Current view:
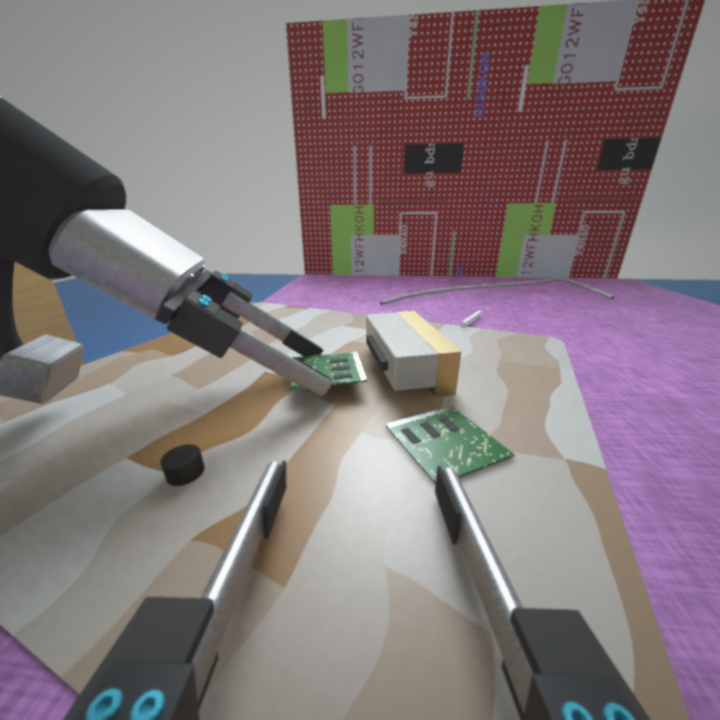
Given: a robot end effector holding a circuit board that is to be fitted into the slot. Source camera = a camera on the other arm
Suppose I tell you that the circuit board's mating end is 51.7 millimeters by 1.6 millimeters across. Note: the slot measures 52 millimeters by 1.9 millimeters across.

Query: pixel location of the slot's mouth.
[373, 351]
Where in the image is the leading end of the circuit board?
[361, 365]
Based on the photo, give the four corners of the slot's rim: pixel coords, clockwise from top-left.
[366, 339], [380, 363], [380, 366], [366, 341]
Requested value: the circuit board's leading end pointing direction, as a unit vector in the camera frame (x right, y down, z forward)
[0.99, -0.08, 0.13]
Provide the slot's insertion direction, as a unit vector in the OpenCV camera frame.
[0.98, -0.08, 0.16]
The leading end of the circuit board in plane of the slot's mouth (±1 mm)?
No
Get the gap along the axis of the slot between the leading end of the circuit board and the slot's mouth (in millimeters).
11.7
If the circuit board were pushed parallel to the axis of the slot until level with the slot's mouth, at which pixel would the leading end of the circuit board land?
[376, 364]
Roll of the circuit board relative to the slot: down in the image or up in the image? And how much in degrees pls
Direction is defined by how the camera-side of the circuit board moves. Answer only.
0°
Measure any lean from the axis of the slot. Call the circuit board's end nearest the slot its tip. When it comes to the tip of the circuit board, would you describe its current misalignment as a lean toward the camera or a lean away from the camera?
Toward
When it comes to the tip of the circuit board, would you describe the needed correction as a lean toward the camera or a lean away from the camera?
Away
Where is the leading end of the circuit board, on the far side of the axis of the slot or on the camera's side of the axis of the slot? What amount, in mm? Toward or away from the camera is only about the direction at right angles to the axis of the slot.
Hard to tell from this view: somewhere between 17.0 mm to the camera's side and 0.0 mm. A closer look or another angle would help.
